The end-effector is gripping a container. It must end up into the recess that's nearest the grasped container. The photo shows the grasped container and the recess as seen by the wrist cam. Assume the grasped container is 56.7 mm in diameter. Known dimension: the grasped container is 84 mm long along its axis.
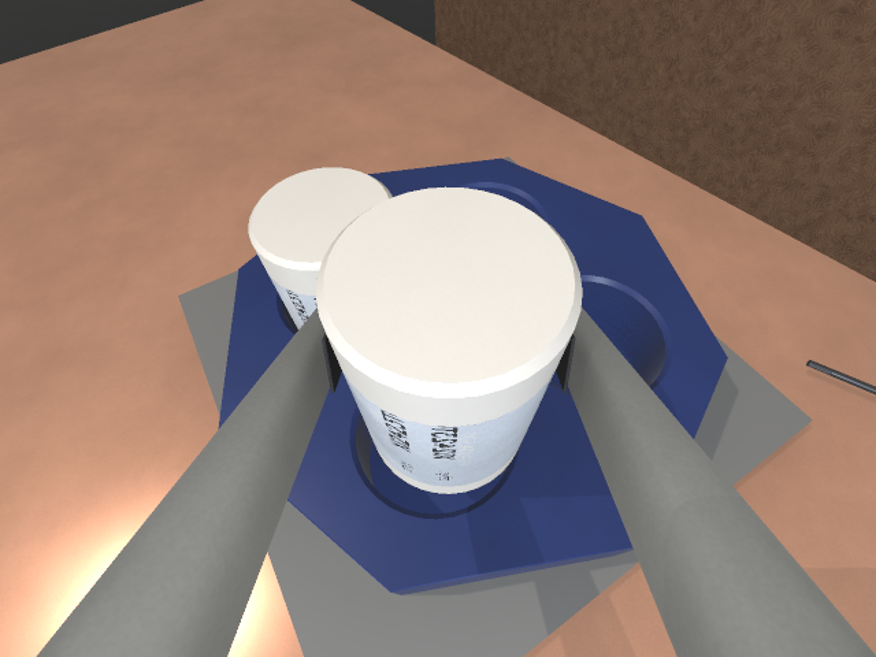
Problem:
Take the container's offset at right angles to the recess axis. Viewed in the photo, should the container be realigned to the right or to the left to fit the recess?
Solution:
Left
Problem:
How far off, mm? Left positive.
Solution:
-4.9 mm
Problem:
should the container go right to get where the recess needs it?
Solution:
no
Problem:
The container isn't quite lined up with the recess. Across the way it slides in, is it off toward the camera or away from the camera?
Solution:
away
